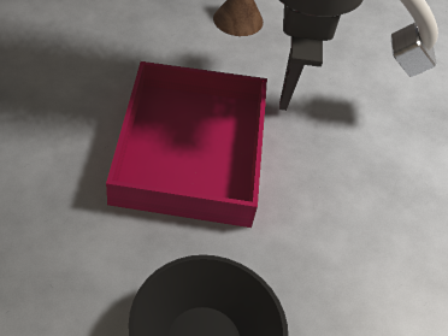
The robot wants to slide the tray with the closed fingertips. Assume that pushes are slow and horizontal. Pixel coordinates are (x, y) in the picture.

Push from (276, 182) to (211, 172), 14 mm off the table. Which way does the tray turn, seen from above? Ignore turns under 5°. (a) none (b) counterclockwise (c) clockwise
c

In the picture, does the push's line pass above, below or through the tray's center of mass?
Below it

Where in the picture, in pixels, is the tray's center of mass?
(191, 142)
